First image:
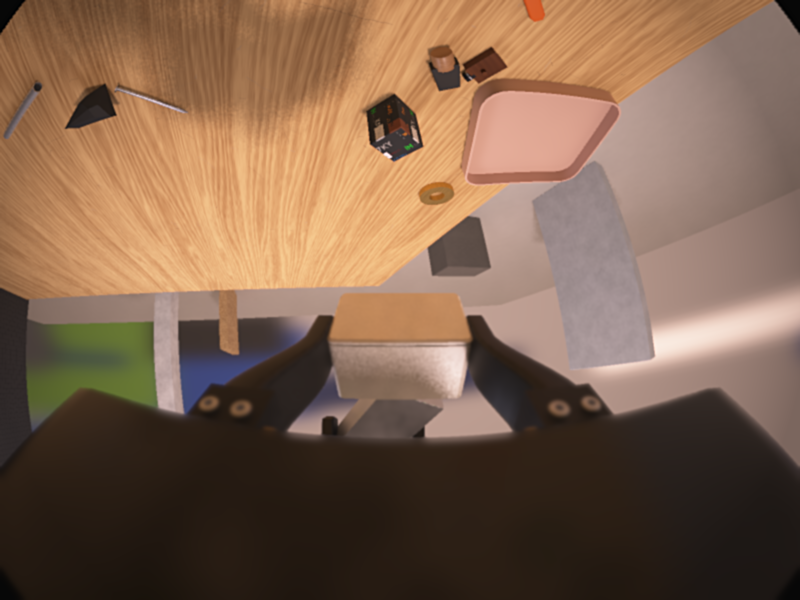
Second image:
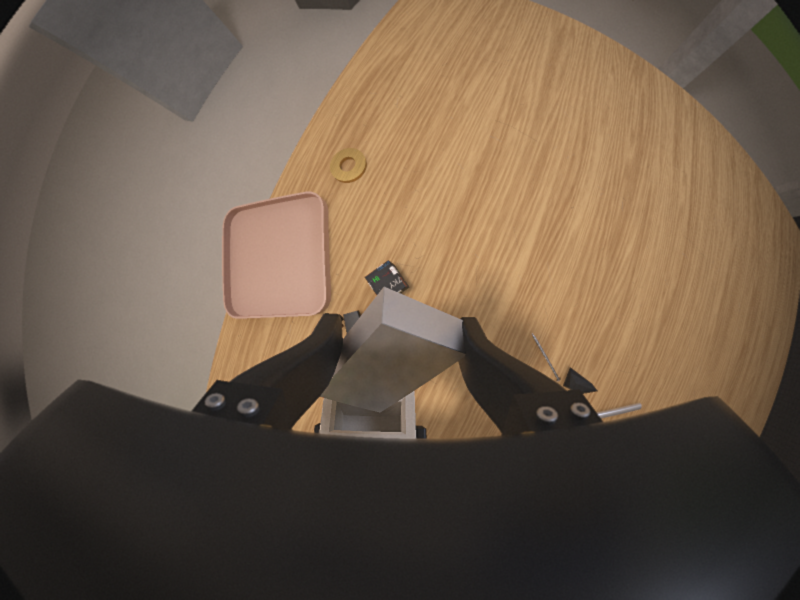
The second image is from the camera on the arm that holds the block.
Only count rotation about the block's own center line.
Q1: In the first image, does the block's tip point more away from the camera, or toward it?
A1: toward
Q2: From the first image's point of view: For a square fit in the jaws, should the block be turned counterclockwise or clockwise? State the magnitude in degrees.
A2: 0°
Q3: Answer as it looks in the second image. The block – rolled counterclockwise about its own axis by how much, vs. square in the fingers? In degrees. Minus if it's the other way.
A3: 0
